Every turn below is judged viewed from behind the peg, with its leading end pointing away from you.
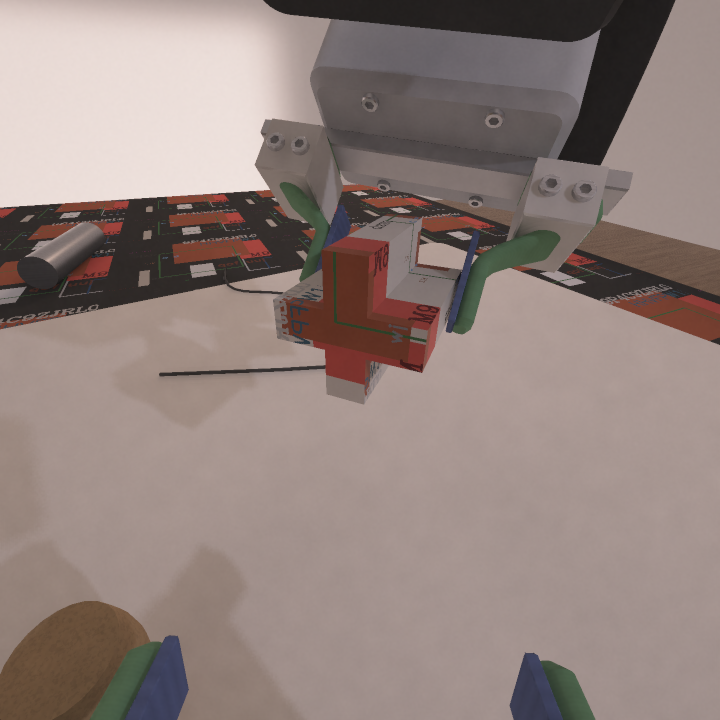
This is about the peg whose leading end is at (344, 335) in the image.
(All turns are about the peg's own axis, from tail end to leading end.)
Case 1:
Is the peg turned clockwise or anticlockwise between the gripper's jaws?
Clockwise

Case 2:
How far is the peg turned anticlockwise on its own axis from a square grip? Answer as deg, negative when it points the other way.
-5.3
